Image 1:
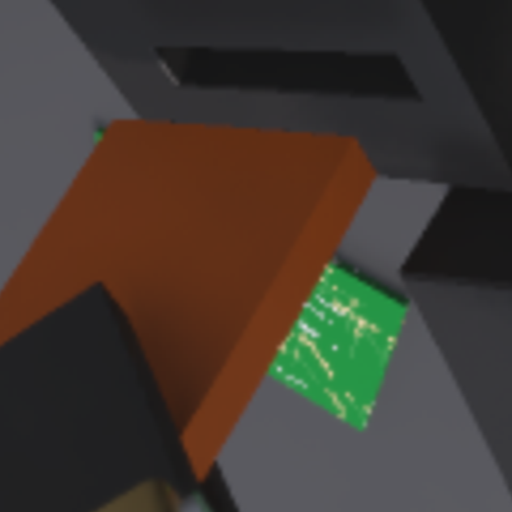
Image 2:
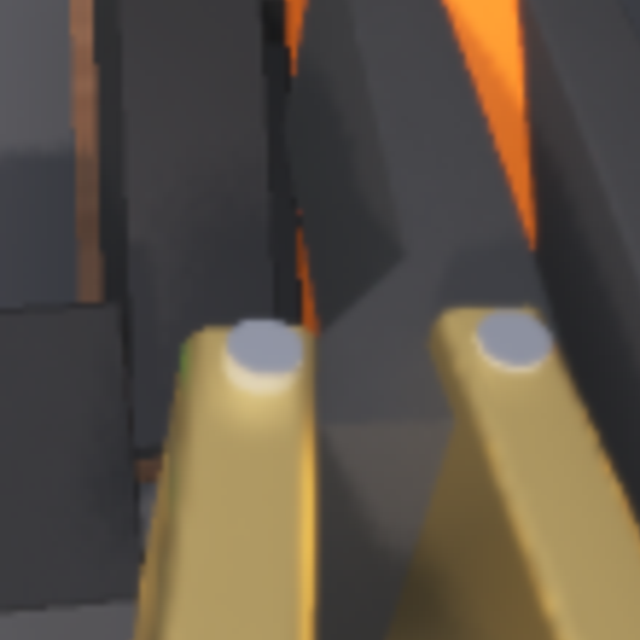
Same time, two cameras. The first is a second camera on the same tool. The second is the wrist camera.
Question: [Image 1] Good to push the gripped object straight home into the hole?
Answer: Yes. It's lined up and straight, so guide it straight in.
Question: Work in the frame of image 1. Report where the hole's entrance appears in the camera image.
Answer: [278, 71]
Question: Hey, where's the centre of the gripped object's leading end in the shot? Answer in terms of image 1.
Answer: [239, 143]
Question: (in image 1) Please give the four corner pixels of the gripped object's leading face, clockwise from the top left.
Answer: [114, 117], [355, 135], [378, 173], [138, 150]
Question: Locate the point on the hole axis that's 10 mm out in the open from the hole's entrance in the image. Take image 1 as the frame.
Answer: [241, 135]
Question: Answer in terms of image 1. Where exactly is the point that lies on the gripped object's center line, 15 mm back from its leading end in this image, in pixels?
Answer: [178, 244]
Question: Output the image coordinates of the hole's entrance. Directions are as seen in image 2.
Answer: [305, 177]
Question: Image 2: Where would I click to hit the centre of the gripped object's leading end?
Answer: [325, 157]
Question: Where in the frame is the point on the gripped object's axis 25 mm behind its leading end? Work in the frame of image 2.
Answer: [389, 100]
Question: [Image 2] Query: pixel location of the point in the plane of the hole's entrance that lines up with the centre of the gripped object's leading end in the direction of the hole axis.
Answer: [302, 177]
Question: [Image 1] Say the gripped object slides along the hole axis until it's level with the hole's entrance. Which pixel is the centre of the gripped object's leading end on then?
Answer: [280, 73]
